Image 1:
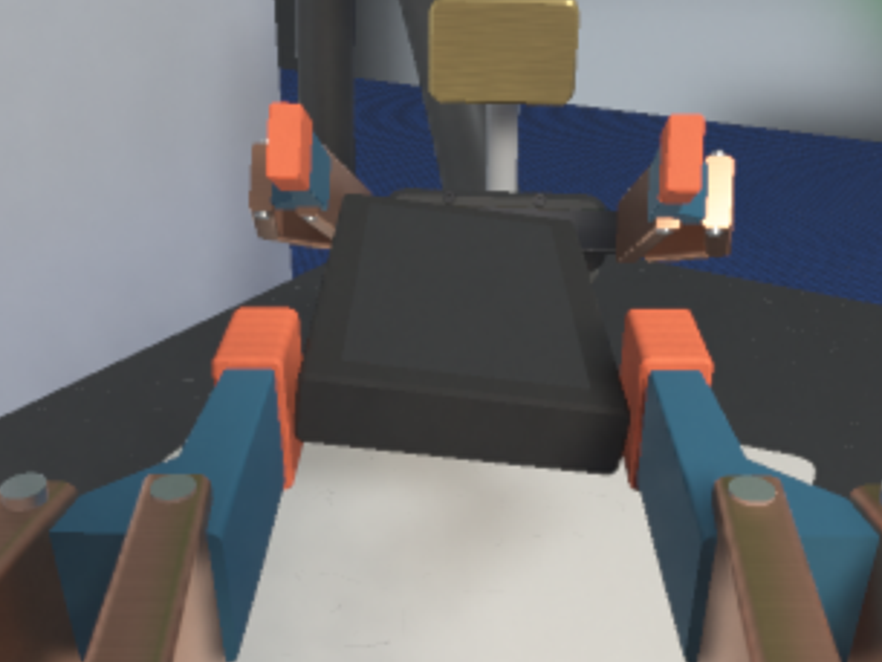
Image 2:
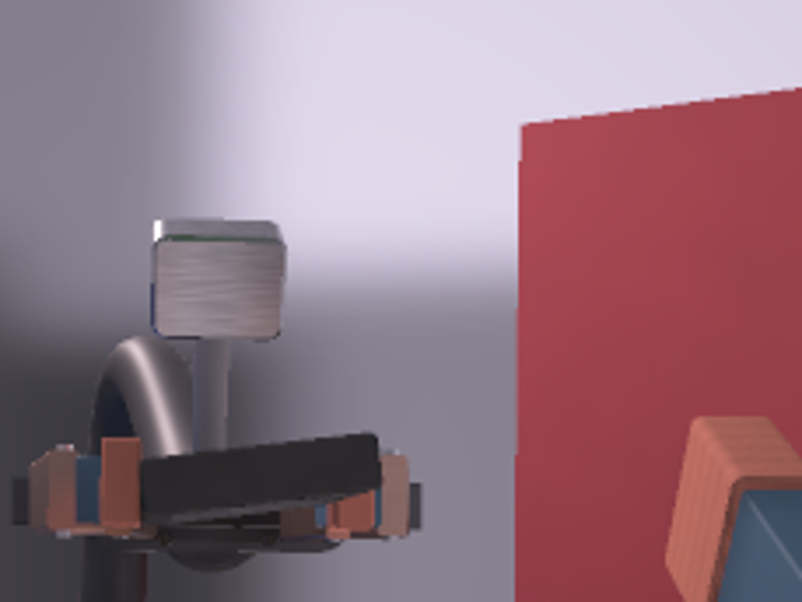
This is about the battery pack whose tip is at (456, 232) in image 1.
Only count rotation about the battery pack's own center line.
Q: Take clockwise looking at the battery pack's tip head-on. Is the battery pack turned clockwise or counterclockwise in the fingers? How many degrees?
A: 8° counterclockwise
